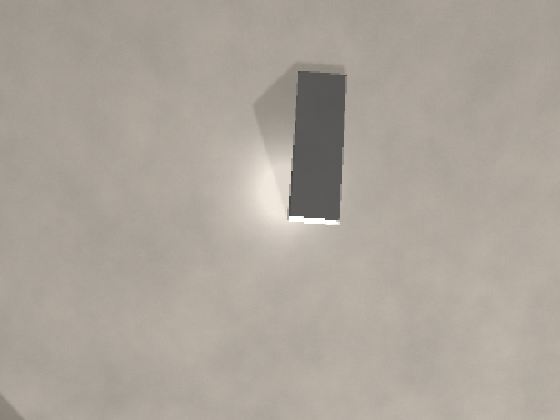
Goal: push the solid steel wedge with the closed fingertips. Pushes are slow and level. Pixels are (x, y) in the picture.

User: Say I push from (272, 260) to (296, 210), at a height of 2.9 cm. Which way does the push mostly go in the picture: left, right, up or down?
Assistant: up

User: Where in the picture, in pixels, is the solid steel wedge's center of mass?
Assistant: (315, 169)

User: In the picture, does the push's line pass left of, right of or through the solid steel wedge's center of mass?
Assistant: Through it

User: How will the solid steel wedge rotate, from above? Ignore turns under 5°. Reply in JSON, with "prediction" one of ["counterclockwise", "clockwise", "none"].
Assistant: {"prediction": "none"}
